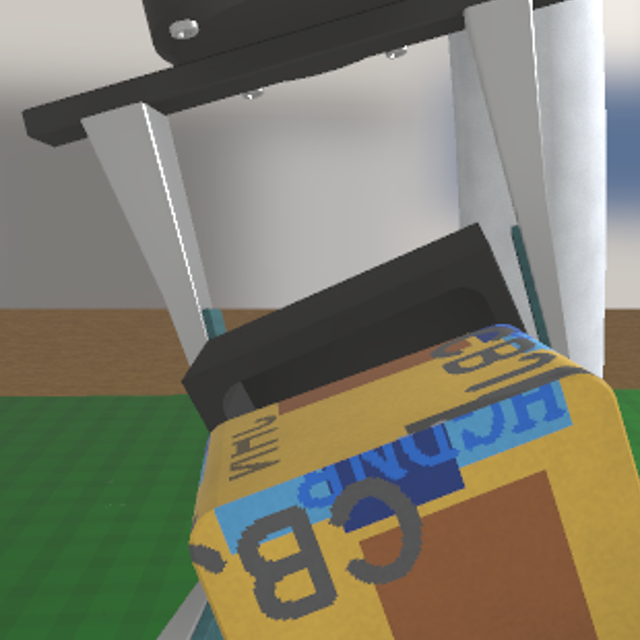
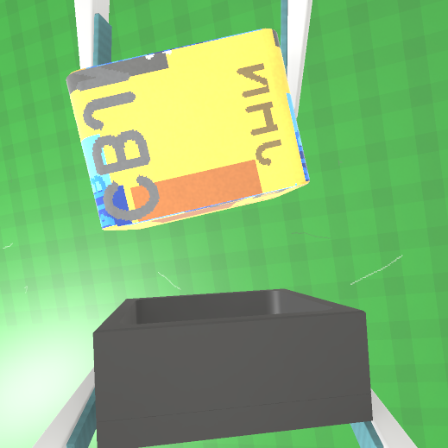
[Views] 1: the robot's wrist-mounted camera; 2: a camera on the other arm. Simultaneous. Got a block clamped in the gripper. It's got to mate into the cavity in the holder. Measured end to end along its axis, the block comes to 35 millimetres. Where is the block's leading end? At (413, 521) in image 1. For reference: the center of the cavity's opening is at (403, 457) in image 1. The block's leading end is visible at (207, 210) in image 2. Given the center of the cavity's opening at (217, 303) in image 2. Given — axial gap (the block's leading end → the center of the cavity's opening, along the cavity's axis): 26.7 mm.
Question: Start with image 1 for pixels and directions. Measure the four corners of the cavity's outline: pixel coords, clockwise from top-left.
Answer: (213, 393), (477, 278), (582, 518), (336, 618)
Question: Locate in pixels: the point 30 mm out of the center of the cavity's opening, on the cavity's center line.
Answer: (405, 543)
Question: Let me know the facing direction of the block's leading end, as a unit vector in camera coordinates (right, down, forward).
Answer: [-0.19, -0.16, 0.97]
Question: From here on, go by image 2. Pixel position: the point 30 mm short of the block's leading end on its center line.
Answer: (183, 107)
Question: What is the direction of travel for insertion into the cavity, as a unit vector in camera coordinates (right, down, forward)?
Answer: [0.05, 1.00, -0.04]
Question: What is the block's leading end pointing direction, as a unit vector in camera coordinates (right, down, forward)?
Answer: [0.23, 0.97, 0.03]
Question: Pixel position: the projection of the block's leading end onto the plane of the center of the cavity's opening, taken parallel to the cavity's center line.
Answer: (211, 304)
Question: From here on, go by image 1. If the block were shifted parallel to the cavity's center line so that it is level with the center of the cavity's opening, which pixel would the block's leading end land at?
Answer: (410, 448)
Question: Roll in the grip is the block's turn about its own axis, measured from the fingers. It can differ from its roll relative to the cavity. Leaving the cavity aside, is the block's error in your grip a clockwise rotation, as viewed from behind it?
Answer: No
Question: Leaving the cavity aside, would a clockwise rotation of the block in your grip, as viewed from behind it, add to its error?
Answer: No
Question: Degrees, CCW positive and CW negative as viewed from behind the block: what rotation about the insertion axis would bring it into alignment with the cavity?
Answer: 7°
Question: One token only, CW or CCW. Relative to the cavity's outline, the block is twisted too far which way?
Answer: CW
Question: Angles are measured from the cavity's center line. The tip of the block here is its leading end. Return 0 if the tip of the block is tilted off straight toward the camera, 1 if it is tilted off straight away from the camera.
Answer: 1
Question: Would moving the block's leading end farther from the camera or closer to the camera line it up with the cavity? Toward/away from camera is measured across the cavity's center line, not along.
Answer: farther
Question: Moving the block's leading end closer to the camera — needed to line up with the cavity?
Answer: no
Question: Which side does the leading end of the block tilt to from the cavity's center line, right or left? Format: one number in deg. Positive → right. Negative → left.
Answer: -9
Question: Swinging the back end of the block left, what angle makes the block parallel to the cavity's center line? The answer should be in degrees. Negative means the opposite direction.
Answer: 9
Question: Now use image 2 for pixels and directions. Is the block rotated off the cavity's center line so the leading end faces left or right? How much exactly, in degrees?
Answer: right, 10°
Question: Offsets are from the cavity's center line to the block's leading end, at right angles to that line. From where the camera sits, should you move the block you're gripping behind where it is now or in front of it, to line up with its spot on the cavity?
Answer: Behind
